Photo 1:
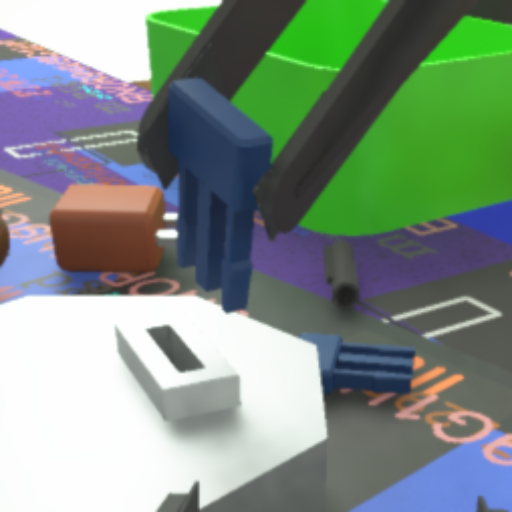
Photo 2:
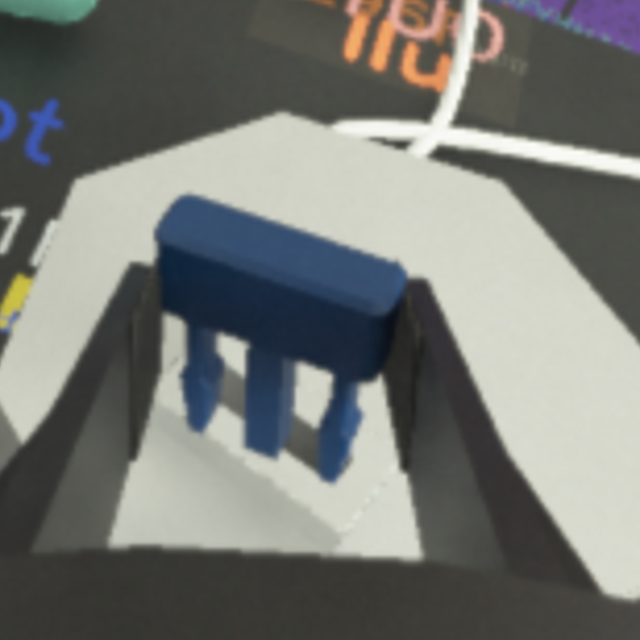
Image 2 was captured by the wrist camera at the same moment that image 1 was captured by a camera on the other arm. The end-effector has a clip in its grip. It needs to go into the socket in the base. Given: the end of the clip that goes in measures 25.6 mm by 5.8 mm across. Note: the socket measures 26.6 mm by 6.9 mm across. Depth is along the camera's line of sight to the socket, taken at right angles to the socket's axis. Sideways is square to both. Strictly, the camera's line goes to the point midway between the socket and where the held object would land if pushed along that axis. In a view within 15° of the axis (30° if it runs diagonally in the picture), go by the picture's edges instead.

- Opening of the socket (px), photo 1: (174,347)
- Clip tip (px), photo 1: (211,285)
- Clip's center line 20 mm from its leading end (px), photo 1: (215,203)
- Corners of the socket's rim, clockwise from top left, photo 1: (143,328), (169,323), (207,368), (178,373)
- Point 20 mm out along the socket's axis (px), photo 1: (166,263)
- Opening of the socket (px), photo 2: (276,422)
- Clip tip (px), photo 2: (267,441)
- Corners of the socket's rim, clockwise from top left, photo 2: (221,360), (356,456), (333,486), (197,387)
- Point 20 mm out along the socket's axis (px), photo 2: (307,354)
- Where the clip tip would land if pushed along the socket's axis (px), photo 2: (250,479)
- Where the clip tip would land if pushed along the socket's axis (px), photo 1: (214,335)

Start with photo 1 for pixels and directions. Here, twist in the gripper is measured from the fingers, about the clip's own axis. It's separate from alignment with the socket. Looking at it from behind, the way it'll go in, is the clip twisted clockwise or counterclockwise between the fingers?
clockwise

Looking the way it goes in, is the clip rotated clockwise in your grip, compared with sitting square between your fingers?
Yes

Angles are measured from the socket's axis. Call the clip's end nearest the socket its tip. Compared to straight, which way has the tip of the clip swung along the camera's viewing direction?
Away from the camera

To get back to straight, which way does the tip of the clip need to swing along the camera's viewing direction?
Toward the camera

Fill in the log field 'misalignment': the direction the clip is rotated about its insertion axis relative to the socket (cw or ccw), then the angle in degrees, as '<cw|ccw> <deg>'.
ccw 10

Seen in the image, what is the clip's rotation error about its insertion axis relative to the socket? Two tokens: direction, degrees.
anticlockwise 10

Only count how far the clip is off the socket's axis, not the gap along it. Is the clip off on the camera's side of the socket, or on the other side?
the other side

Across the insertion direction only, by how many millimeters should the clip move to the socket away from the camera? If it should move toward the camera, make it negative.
-5.8 mm

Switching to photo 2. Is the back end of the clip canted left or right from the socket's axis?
Left

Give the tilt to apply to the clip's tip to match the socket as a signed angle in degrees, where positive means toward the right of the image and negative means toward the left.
-12°
